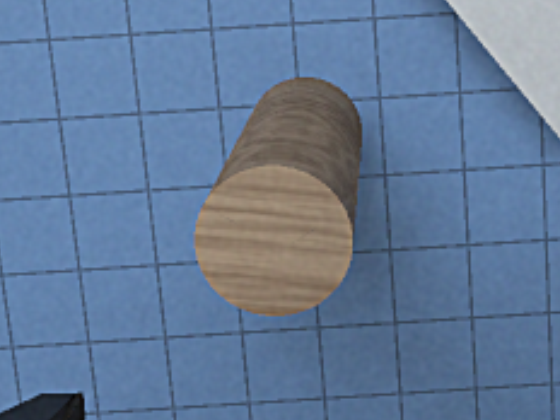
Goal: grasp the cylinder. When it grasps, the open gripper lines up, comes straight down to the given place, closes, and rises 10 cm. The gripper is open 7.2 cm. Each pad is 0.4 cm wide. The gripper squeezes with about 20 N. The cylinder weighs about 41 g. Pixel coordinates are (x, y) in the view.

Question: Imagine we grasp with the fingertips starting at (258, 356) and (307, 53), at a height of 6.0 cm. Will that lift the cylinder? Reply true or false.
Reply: true
